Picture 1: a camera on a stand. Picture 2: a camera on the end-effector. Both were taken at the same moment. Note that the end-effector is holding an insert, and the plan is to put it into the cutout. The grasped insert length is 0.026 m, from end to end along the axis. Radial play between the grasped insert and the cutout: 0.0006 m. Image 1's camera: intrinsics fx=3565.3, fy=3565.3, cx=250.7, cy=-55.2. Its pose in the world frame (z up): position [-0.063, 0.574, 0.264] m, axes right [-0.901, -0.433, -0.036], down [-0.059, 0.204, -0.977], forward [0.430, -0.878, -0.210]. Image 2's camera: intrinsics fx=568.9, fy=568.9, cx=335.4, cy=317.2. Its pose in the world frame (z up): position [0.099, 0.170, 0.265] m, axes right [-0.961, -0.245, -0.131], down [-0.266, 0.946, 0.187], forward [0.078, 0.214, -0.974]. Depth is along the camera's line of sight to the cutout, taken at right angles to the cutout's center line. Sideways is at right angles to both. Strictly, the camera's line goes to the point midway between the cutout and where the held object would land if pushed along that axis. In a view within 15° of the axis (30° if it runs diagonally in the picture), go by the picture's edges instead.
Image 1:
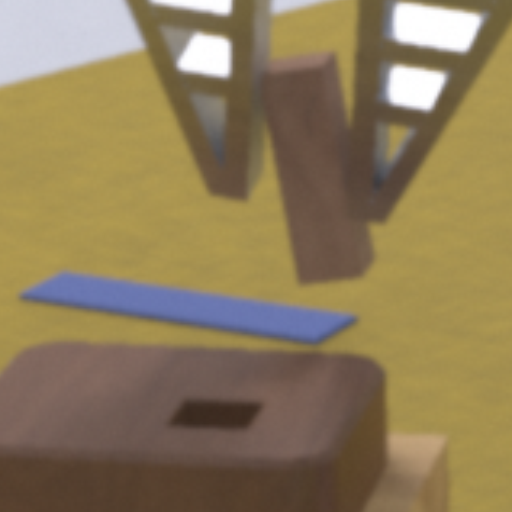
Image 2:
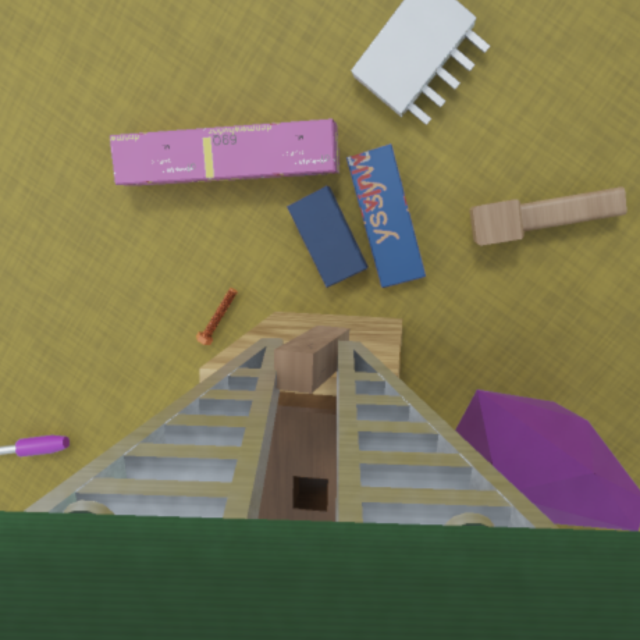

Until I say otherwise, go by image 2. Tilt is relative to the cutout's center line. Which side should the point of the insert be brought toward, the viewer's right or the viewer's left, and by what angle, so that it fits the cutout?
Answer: The viewer's left, 9°
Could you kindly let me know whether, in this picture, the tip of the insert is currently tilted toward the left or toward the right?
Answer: The tip is tilted toward the right.
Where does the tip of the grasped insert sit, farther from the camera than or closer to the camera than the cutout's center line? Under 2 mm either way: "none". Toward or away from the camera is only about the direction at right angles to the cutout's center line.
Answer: Closer
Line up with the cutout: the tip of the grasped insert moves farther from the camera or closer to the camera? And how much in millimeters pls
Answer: 40.1 mm farther
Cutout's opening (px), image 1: (215,413)
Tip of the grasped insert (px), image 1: (337,272)
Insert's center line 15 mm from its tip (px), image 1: (313,152)
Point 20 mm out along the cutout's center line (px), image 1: (208,237)
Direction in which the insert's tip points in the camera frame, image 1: [0.19, 0.97, 0.16]
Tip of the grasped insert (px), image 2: (332,343)
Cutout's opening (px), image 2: (310,494)
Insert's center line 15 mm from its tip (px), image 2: (311,358)
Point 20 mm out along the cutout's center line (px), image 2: (294,538)
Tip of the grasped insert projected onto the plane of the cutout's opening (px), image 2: (334,339)
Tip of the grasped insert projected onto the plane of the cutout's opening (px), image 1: (338,300)
